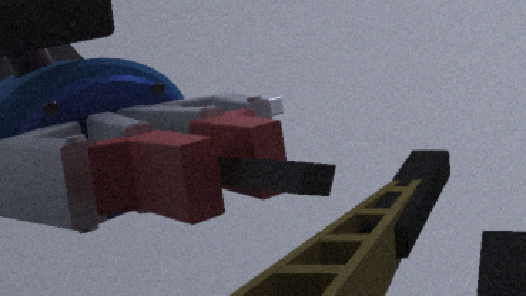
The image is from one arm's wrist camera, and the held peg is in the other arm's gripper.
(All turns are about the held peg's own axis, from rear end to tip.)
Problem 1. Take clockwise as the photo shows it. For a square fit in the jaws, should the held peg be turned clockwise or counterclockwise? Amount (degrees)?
counterclockwise, 24°
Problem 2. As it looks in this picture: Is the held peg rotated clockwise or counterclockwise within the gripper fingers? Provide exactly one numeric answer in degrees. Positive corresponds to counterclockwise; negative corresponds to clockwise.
-24
